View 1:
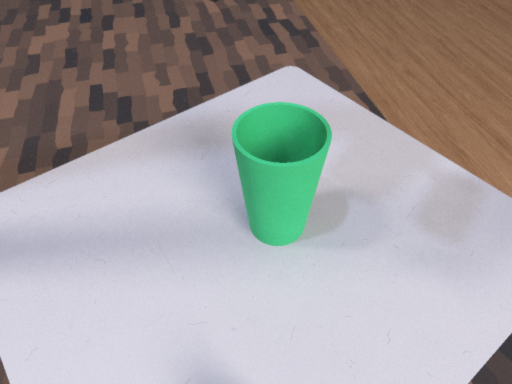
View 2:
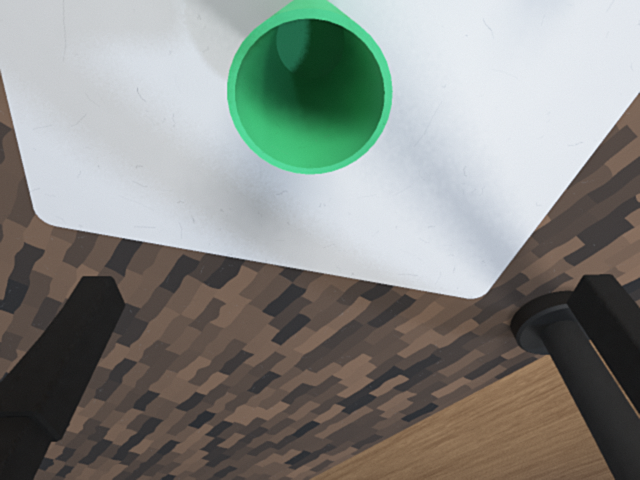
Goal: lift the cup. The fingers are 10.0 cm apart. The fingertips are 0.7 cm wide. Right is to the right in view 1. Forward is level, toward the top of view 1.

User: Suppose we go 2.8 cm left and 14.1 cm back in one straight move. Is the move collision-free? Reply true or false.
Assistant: true
